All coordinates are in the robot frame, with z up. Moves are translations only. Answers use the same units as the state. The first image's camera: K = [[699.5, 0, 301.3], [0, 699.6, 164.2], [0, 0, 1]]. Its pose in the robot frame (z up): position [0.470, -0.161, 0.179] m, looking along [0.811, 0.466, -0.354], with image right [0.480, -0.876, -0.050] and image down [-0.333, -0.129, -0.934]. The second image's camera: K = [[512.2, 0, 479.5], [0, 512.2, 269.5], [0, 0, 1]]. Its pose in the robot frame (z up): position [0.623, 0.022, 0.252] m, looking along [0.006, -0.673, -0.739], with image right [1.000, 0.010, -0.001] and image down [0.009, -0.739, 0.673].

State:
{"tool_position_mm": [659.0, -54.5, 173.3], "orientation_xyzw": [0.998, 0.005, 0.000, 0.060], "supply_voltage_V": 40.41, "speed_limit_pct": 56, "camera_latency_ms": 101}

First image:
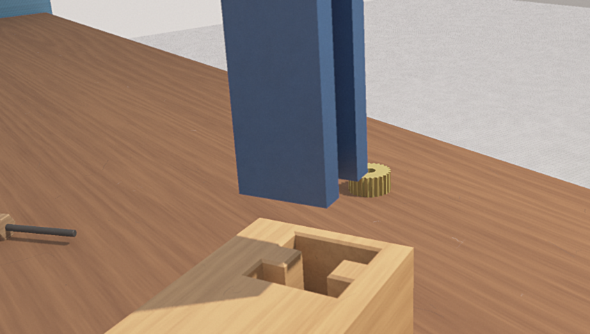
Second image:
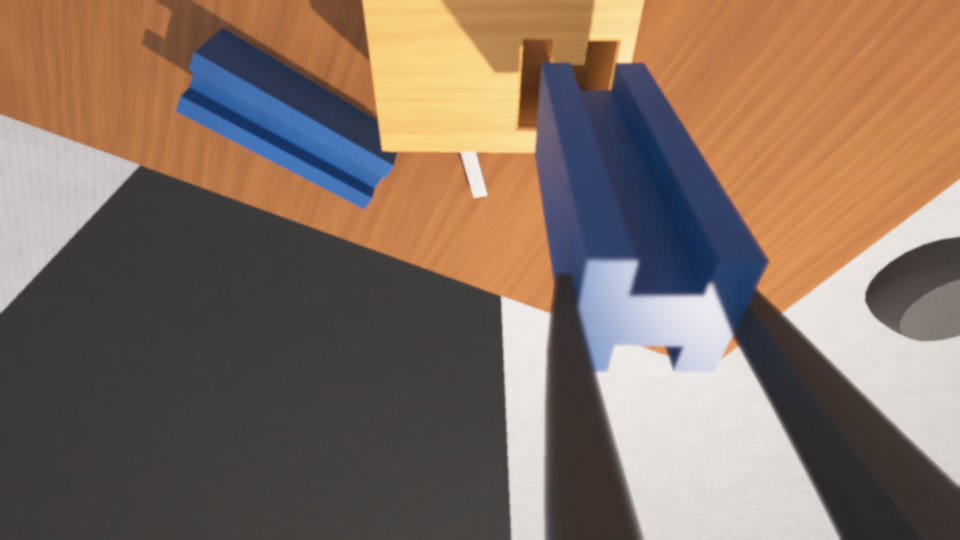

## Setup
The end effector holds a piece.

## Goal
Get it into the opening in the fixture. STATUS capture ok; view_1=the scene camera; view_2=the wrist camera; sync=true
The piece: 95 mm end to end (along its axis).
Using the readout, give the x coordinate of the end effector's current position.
659.0 mm

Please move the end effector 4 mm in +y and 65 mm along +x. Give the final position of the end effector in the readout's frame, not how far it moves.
[724.0, -50.5, 173.3]
